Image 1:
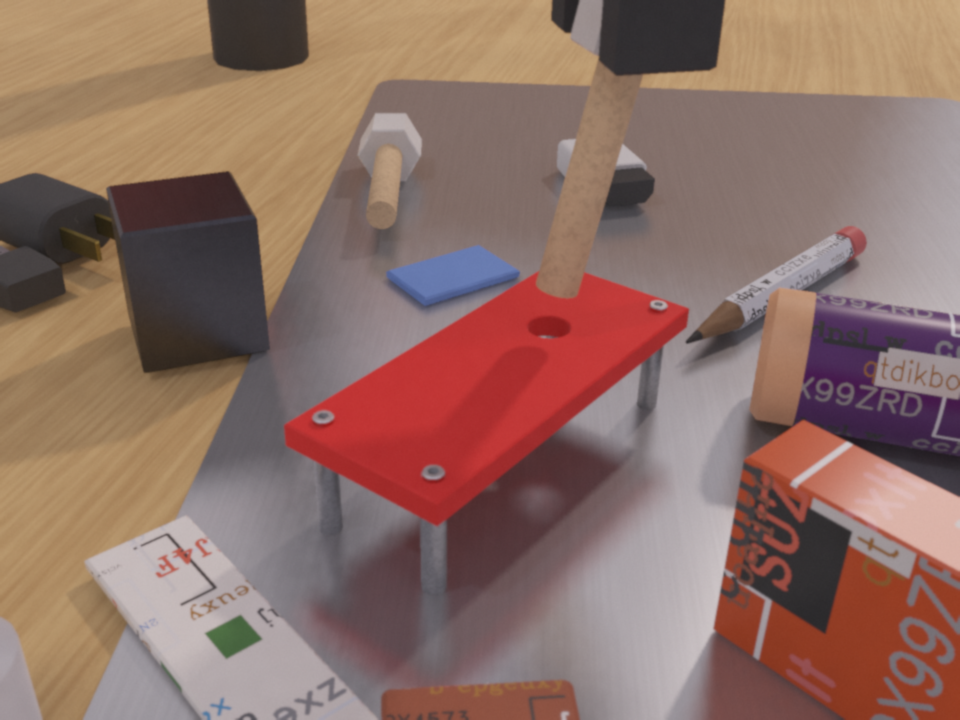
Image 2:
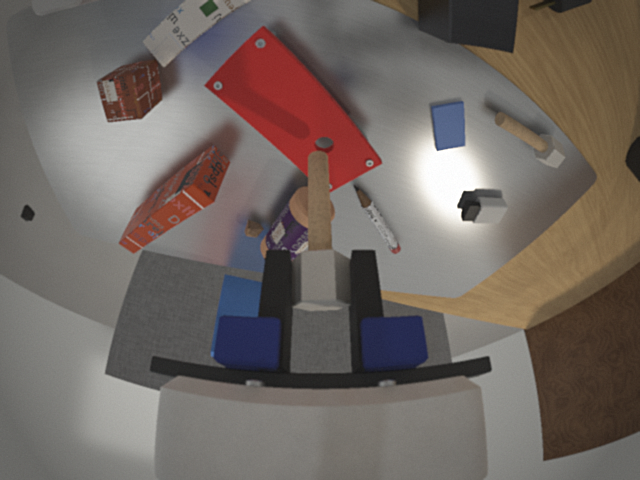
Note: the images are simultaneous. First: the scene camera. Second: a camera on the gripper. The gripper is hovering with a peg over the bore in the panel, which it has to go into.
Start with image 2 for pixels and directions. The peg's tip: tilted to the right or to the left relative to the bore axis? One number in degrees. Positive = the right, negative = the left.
-1
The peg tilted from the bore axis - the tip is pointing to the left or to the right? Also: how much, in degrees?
Left, 1°
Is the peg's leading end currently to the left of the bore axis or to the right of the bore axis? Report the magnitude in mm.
Left, 3.2 mm
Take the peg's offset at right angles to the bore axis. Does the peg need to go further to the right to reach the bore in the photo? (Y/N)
Y
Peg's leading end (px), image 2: (318, 157)
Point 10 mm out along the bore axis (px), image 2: (324, 155)
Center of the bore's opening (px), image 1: (548, 326)
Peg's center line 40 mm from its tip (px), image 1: (607, 113)
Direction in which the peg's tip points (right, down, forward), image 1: [-0.23, 0.87, 0.44]
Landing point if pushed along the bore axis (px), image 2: (318, 145)
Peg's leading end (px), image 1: (556, 288)
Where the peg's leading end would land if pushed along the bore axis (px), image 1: (553, 333)
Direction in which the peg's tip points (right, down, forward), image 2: [-0.02, -0.92, 0.40]
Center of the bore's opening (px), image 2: (324, 145)
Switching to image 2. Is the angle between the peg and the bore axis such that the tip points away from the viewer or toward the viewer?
Toward
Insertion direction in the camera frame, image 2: [0.00, -0.81, 0.59]
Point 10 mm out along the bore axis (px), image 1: (551, 288)
